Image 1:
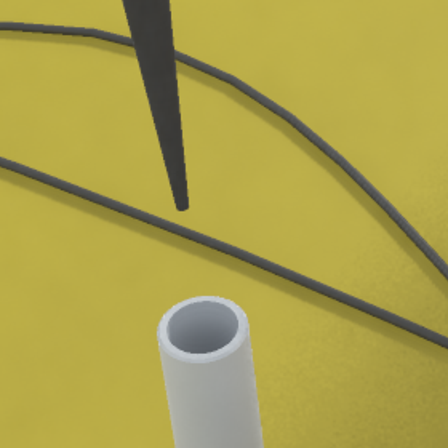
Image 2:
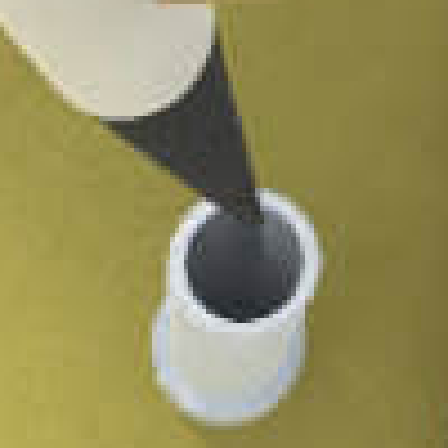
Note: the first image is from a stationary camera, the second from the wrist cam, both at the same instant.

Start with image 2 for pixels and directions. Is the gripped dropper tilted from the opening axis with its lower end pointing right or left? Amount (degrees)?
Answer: Right, 9 deg
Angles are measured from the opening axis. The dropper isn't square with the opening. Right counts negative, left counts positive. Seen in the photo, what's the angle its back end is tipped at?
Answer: 9°
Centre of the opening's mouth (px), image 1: [202, 327]
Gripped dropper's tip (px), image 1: [182, 207]
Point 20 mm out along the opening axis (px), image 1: [187, 225]
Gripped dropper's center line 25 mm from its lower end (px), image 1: [154, 49]
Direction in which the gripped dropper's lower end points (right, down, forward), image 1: [0.09, 0.86, 0.50]
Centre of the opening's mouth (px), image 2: [243, 262]
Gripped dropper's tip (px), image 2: [252, 219]
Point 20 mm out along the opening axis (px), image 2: [251, 222]
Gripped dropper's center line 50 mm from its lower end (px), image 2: [143, 55]
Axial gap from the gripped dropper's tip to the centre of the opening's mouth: 23.4 mm
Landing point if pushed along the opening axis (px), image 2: [243, 266]
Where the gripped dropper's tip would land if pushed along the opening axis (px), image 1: [200, 327]
